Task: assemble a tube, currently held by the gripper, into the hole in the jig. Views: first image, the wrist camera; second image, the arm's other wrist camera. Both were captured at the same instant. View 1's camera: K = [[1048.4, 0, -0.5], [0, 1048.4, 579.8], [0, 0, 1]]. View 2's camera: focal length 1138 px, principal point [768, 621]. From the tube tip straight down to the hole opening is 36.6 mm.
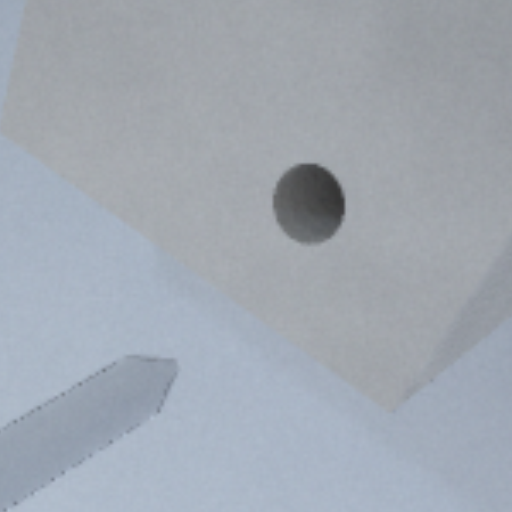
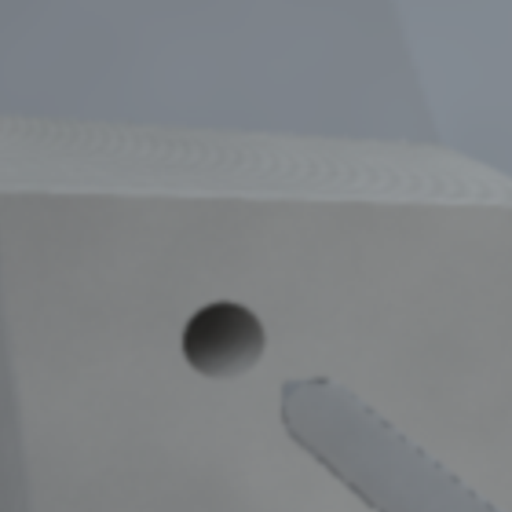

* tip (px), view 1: [172, 365]
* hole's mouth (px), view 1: [308, 204]
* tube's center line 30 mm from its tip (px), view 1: [12, 464]
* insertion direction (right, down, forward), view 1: [0.69, -0.48, 0.54]
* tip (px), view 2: [289, 389]
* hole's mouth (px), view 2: [224, 341]
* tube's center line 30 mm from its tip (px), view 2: [417, 495]
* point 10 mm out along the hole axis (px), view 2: [254, 366]
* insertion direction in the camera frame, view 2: [-0.67, -0.48, 0.56]
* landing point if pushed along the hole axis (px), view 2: [171, 290]
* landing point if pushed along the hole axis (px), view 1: [322, 274]

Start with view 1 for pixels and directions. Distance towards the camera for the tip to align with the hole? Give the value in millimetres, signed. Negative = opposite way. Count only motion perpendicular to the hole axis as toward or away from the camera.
3

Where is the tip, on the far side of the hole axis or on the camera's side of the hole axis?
far side
